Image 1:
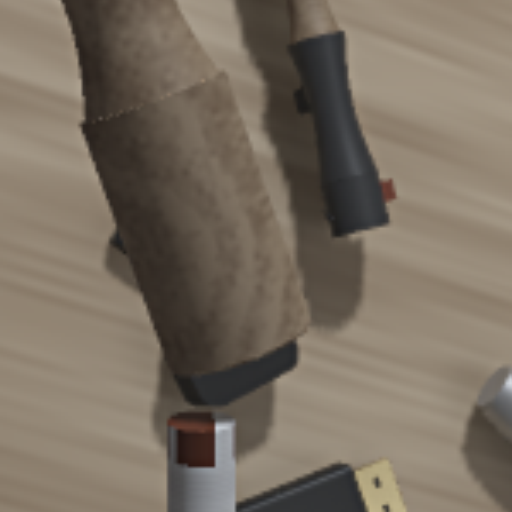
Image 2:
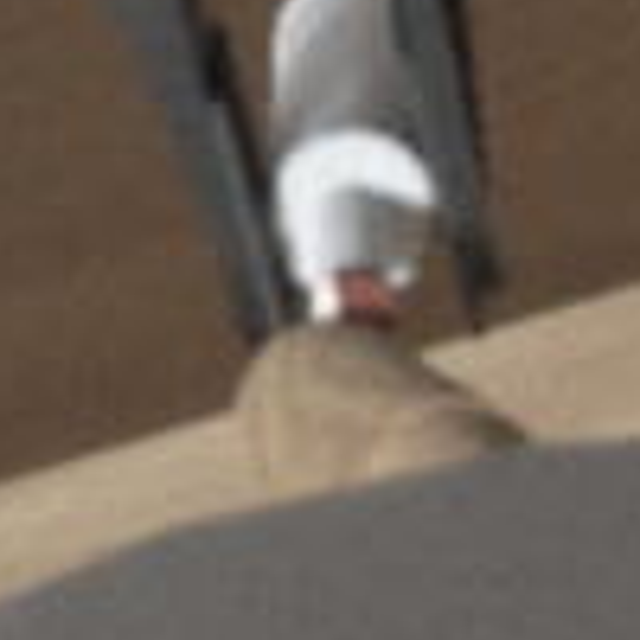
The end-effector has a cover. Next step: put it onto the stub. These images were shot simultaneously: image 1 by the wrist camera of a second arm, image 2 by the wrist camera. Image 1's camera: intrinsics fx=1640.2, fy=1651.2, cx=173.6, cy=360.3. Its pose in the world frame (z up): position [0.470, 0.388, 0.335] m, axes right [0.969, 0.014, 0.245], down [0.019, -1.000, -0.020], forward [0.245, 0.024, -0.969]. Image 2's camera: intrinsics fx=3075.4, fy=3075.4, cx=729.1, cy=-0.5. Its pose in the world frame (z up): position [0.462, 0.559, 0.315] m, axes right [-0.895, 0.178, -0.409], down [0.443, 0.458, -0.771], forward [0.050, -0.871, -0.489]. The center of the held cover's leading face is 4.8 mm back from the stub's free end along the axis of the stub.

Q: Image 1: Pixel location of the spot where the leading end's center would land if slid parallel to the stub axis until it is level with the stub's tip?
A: x=240, y=404

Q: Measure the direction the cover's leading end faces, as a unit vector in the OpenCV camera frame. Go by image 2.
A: [-0.46, -0.13, 0.88]

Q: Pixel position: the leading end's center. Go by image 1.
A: x=241, y=347

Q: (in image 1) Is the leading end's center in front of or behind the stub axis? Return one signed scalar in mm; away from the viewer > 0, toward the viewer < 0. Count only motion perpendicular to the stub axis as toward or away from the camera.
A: 4.3

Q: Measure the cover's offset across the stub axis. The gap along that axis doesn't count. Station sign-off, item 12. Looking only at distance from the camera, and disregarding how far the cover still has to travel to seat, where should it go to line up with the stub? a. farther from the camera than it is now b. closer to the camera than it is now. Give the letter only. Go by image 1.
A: b

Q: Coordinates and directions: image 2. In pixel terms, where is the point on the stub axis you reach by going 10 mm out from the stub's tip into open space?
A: x=357, y=358

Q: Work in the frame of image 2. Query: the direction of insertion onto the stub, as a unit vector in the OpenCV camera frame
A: [-0.13, -0.17, 0.98]

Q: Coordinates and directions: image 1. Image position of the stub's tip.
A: x=201, y=421

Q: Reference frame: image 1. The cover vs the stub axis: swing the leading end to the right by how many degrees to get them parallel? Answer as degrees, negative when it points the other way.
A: -20

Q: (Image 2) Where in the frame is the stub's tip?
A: x=355, y=315

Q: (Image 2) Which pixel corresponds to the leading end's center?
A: x=323, y=408

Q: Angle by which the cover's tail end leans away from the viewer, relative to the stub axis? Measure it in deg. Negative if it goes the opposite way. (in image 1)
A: 3

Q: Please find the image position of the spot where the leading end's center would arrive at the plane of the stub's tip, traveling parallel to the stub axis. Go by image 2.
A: x=323, y=386

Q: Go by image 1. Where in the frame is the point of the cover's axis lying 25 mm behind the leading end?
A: x=135, y=49

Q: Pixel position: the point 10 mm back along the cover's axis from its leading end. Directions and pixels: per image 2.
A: x=379, y=448

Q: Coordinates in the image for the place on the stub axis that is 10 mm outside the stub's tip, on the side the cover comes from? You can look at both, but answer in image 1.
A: x=202, y=297

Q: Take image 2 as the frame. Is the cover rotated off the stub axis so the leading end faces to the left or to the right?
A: left

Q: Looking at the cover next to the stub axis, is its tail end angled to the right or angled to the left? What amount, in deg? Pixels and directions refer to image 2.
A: right, 20°
